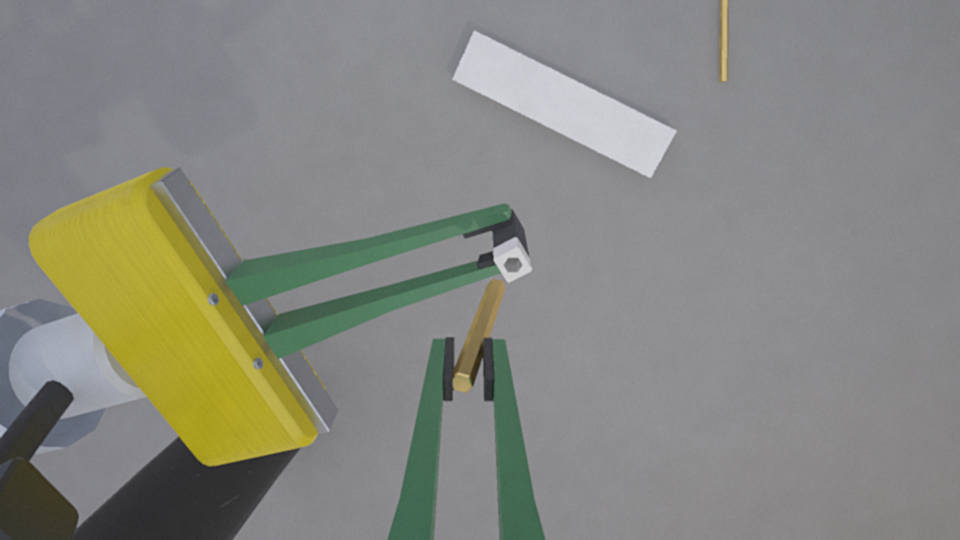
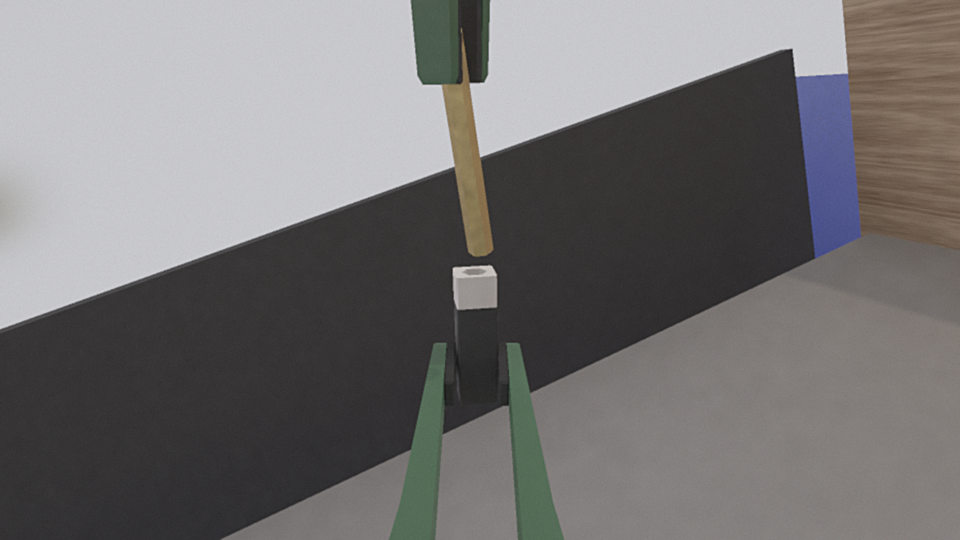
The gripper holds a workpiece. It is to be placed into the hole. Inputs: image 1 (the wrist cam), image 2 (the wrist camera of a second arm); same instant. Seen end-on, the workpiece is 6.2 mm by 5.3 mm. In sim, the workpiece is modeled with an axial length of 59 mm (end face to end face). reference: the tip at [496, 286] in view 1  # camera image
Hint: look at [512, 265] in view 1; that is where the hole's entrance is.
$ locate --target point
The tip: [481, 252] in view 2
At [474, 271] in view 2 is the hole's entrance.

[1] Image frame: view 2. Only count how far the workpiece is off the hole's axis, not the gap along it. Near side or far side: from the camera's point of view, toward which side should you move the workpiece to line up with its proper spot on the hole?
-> Far side
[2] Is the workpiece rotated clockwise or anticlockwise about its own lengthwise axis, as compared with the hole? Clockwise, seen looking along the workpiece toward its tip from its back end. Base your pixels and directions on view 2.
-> Clockwise
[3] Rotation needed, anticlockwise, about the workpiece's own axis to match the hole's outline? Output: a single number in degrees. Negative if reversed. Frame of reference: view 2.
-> 11
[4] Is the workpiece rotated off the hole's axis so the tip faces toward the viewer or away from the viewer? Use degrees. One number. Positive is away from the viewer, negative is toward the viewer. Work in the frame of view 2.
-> 8
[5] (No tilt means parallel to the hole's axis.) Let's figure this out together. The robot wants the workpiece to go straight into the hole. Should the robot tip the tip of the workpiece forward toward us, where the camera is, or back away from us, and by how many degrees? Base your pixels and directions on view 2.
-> Forward toward us, 8 degrees.
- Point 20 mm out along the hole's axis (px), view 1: [516, 293]
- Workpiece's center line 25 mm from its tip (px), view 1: [484, 320]
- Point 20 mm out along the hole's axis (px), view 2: [472, 195]
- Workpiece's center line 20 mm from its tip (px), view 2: [469, 173]
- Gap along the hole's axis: 0.70 cm
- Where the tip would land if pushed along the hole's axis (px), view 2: [481, 279]
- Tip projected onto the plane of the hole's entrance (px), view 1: [495, 276]
